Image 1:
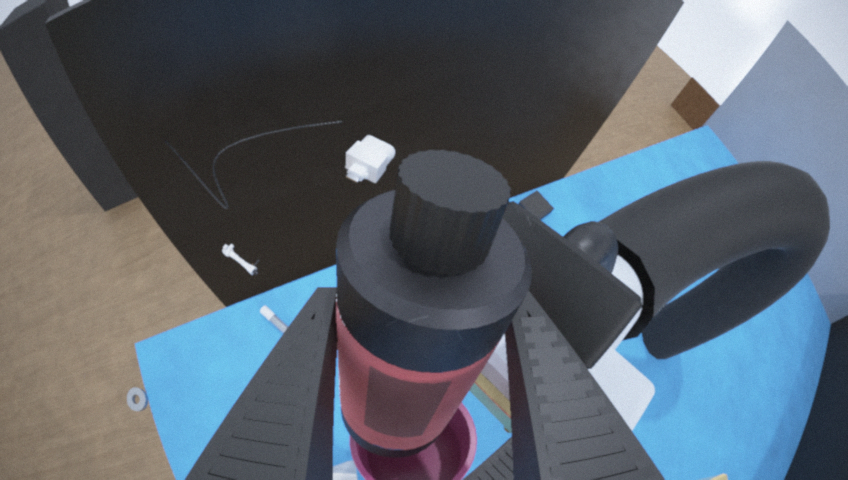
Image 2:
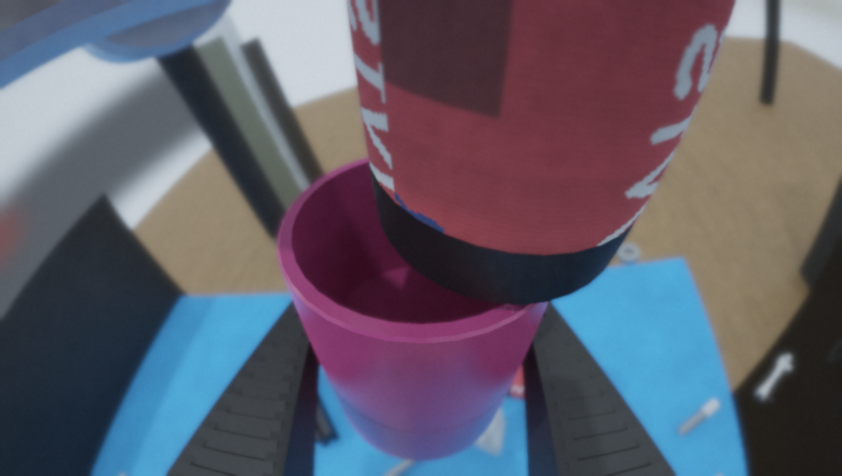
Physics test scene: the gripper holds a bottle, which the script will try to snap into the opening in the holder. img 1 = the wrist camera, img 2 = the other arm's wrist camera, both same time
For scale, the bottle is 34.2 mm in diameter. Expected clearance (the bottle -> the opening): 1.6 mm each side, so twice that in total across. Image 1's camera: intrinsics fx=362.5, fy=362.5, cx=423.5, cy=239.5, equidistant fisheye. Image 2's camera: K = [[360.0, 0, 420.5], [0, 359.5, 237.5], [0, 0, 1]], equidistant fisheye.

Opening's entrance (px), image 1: [413, 438]
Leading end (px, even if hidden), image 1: [393, 410]
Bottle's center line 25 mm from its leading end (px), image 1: [402, 376]
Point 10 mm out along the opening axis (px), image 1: [412, 432]
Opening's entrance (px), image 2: [420, 215]
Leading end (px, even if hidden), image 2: [501, 201]
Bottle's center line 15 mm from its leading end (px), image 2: [518, 109]
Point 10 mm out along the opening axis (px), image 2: [420, 154]
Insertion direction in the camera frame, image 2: [0.00, 0.75, 0.66]
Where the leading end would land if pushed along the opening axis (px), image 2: [498, 218]
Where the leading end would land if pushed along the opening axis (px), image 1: [393, 412]
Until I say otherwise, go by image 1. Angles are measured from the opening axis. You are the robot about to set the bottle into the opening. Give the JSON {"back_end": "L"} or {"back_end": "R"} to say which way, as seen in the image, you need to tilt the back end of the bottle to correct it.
{"back_end": "L"}
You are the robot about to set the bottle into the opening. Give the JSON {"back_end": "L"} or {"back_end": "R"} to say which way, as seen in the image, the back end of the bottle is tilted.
{"back_end": "R"}
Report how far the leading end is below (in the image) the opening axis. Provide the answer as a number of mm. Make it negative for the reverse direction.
-9
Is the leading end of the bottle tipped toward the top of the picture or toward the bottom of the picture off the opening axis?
Down
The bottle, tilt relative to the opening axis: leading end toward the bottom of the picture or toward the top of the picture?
Down
